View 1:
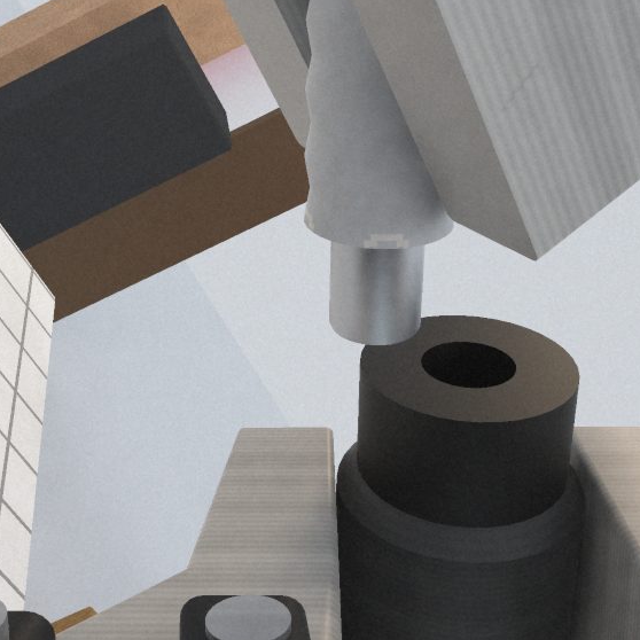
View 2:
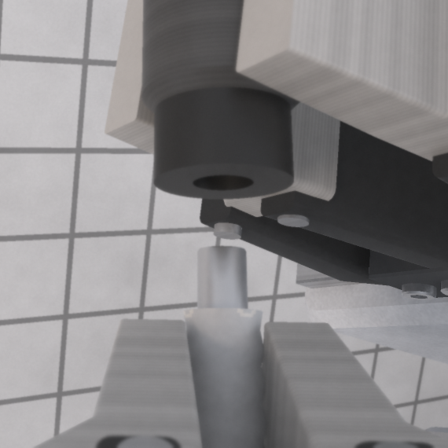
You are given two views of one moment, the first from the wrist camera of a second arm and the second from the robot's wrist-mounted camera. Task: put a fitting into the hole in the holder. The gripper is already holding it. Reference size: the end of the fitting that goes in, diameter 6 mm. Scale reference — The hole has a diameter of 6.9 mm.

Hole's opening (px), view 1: (468, 363)
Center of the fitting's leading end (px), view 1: (374, 324)
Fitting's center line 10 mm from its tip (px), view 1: (380, 182)
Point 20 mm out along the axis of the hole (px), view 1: (488, 96)
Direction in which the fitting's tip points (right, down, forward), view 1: [0.00, 0.92, 0.39]
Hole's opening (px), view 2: (223, 183)
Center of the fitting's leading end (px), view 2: (221, 249)
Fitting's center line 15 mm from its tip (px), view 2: (223, 376)
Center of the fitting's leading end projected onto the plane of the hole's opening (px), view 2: (220, 201)
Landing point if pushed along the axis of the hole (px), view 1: (371, 403)
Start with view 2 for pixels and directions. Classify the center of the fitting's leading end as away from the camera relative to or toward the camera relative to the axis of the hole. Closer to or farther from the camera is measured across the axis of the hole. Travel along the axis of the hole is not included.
Away
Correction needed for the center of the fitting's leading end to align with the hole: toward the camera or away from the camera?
Toward
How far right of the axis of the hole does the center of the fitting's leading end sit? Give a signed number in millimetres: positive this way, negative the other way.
-0.3
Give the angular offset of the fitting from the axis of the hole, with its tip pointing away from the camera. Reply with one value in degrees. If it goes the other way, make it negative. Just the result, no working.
0
